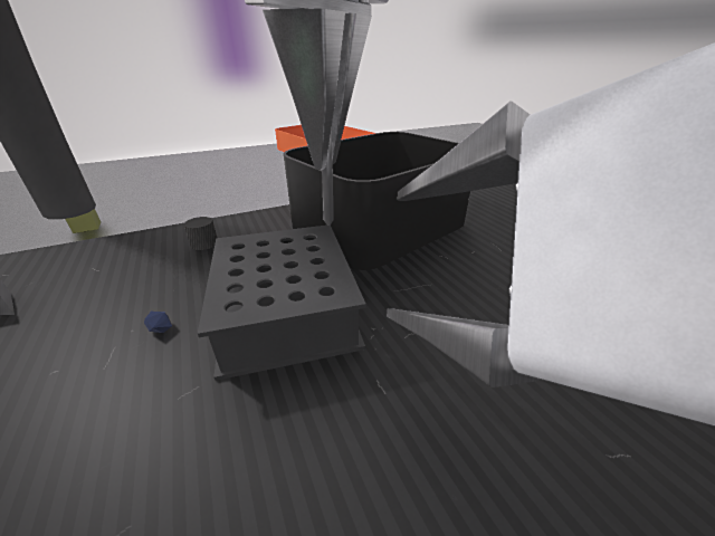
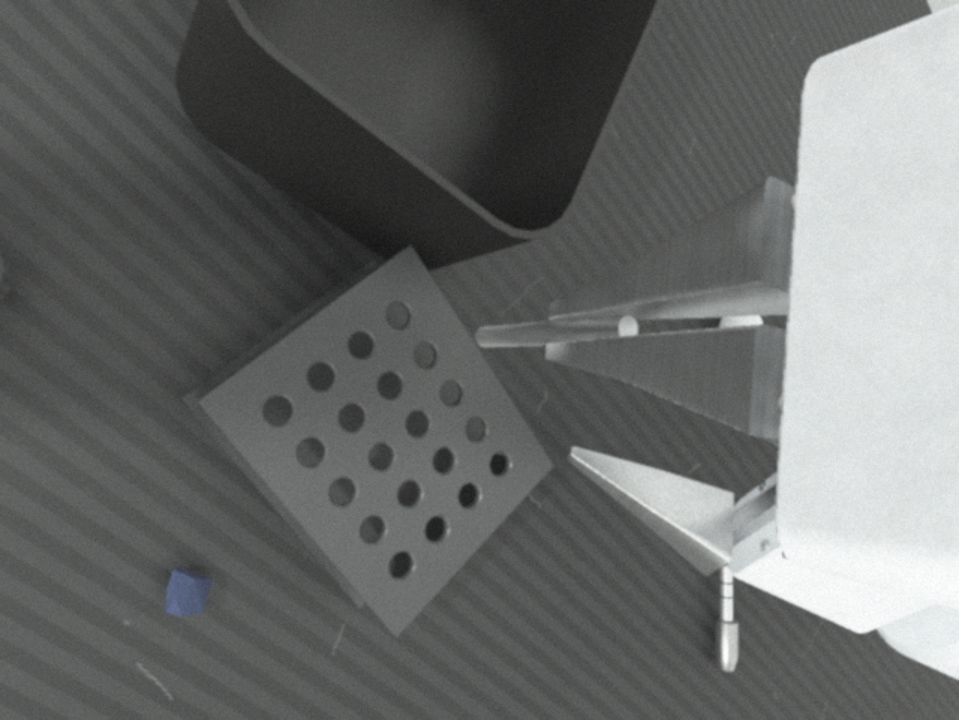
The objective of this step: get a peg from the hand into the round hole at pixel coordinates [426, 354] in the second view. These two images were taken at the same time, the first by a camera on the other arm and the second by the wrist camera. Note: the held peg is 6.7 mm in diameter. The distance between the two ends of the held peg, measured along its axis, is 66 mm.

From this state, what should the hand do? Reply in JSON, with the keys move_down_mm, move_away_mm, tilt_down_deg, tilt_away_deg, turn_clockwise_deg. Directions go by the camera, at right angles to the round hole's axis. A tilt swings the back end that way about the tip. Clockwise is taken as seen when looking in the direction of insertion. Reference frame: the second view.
{"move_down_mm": 4.5, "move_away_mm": -10.4, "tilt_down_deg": -1, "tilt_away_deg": -2, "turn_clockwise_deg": 0}
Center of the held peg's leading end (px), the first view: [328, 224]
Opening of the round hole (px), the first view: [313, 248]
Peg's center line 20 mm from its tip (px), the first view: [327, 196]
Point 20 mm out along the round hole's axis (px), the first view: [311, 221]
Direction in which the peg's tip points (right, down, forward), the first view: [-0.02, 0.82, 0.58]
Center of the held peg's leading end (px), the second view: [477, 337]
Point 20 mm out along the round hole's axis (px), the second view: [455, 353]
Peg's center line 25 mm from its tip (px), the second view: [524, 334]
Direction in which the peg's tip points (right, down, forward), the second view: [-0.56, 0.00, 0.83]
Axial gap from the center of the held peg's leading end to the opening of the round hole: 17 mm
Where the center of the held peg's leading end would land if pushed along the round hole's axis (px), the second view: [451, 339]
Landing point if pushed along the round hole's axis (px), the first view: [330, 247]
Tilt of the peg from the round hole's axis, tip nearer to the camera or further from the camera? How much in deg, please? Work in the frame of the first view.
Further, 2°
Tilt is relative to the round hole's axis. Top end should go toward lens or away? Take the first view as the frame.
away
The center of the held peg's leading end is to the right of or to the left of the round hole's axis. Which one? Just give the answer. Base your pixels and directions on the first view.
Right
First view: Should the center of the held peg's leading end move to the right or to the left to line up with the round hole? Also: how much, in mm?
Left, 11 mm
